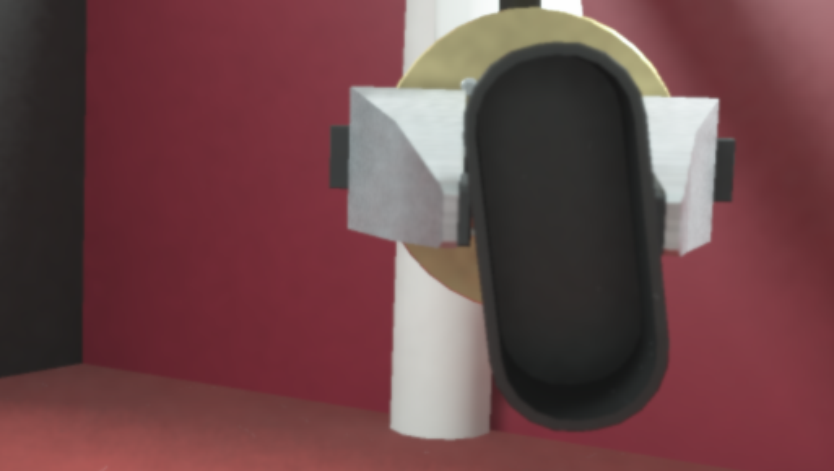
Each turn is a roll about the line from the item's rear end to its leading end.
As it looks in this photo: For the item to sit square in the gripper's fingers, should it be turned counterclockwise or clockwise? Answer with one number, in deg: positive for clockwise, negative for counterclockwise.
9
